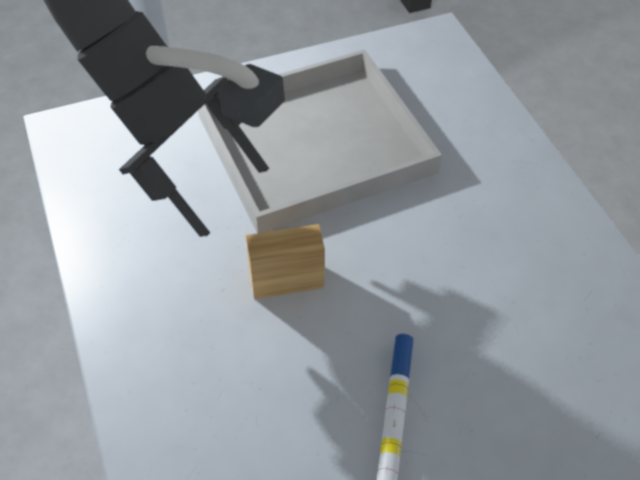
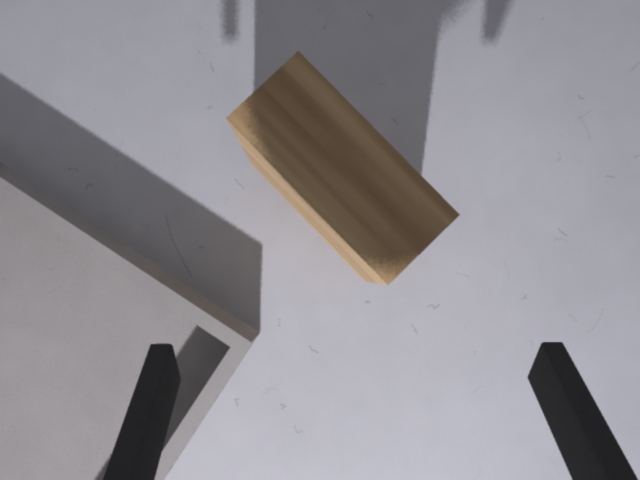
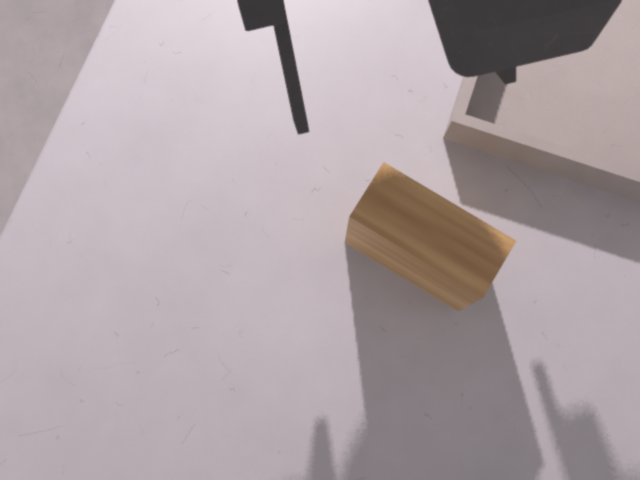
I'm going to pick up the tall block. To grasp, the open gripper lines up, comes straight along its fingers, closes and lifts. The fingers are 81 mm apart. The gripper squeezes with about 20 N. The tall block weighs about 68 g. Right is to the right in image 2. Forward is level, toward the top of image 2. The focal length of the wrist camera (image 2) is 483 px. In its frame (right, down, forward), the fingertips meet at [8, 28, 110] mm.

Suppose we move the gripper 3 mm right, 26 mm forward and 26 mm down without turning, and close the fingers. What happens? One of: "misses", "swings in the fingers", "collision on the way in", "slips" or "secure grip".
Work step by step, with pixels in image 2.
Open fingertips: [214, 253] and [498, 252]
Their height above the table: 58 mm
Way in: clear.
The fingers overlap it by 7 mm from their tips.
They meet a corner or a slope.
That's too steep for friction to hold.
Answer: slips

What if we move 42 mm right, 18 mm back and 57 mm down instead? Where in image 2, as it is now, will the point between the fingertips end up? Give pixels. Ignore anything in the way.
[464, 383]

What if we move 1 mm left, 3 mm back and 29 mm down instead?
[344, 353]

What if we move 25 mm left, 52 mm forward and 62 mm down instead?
[271, 184]

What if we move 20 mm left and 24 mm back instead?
[266, 470]

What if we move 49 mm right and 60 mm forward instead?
[559, 105]

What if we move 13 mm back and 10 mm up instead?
[362, 435]

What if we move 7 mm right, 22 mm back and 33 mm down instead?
[371, 416]
